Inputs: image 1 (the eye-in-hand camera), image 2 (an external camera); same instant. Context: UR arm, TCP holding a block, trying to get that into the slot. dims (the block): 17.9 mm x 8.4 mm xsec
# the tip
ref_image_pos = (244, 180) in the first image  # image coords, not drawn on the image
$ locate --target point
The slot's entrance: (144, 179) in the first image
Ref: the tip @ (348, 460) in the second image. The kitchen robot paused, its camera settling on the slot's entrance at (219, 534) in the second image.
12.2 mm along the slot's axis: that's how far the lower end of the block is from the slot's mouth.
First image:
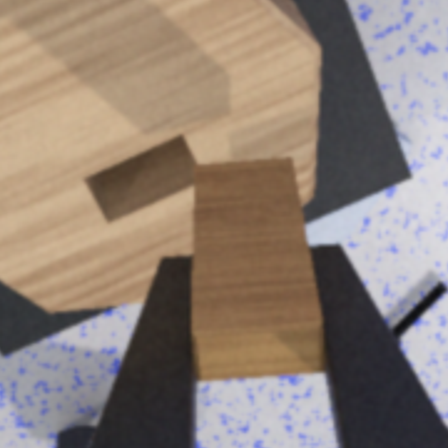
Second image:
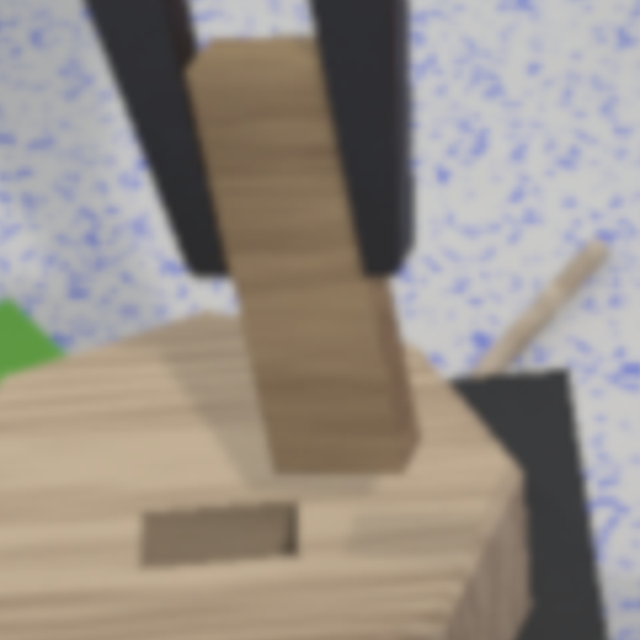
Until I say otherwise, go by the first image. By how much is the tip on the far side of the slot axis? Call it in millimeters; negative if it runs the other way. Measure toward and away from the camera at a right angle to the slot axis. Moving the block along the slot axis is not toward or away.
-1
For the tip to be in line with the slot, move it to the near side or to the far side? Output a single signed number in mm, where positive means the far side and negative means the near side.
1
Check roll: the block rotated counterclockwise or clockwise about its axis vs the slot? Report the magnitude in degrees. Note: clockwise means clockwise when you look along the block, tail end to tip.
18 degrees clockwise
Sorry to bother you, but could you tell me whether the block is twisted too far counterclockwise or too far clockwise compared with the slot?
Clockwise
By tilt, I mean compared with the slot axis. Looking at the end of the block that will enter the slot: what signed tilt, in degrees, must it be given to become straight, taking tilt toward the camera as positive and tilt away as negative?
8°
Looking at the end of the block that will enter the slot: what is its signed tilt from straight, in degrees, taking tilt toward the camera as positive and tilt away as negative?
-8°
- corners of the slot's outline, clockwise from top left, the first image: (82, 178), (182, 133), (205, 180), (108, 223)
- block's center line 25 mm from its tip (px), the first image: (249, 241)
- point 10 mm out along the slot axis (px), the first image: (150, 206)
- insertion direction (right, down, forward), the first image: [-0.15, -0.51, 0.85]
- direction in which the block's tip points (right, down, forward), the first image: [0.00, -0.42, 0.91]
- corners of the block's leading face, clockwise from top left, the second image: (297, 446), (416, 446), (401, 475), (281, 474)
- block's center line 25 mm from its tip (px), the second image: (314, 293)
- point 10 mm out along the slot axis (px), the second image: (212, 476)
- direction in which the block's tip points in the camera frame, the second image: [0.18, 0.87, 0.46]
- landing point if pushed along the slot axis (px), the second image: (355, 531)
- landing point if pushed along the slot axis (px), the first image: (233, 149)
